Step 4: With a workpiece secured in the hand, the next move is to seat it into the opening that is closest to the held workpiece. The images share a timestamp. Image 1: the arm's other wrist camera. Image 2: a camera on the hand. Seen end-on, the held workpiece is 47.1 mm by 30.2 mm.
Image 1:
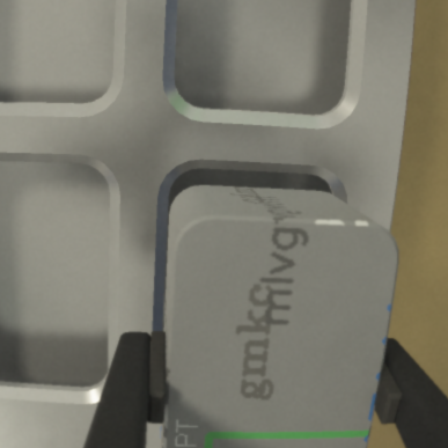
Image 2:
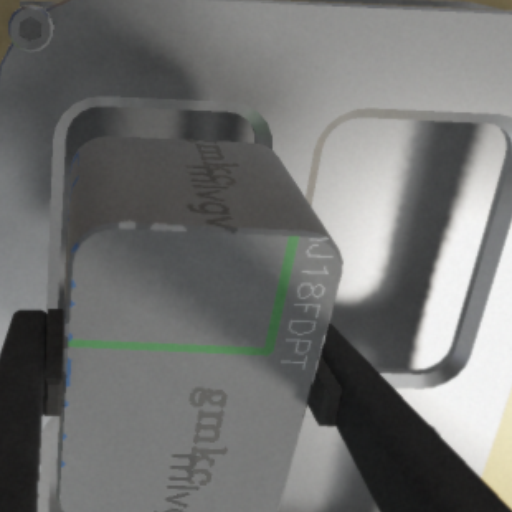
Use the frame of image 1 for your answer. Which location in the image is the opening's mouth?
(245, 296)
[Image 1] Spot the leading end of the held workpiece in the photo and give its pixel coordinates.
(251, 321)
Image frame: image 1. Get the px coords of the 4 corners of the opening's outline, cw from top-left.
(170, 169), (340, 177), (307, 402), (159, 399)
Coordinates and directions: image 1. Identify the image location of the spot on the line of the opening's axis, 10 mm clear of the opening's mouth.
(252, 320)
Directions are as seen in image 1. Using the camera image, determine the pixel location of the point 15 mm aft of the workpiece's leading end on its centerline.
(264, 356)
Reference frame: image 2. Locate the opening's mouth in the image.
(152, 250)
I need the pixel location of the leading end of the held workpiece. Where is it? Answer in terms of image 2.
(162, 279)
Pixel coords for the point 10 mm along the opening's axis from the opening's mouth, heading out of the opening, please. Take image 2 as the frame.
(159, 277)
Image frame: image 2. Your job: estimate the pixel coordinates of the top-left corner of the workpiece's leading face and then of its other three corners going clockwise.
(75, 136), (284, 146), (233, 397), (61, 389)
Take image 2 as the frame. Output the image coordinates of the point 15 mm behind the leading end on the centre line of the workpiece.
(174, 341)
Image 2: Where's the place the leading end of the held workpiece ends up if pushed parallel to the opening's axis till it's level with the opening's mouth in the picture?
(154, 250)
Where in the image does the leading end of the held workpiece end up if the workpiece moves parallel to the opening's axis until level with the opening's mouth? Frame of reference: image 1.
(244, 296)
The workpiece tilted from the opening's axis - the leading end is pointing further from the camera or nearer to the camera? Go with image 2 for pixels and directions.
Nearer
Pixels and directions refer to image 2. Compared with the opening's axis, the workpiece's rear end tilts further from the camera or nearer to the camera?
Further
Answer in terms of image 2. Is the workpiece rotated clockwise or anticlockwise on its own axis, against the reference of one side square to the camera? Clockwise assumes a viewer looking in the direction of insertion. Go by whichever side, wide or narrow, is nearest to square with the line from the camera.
Clockwise
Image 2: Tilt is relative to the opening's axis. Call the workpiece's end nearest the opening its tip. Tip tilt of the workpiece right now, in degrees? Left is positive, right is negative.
-2°
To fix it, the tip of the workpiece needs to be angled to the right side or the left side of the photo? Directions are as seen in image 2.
It needs to be angled to the left side.
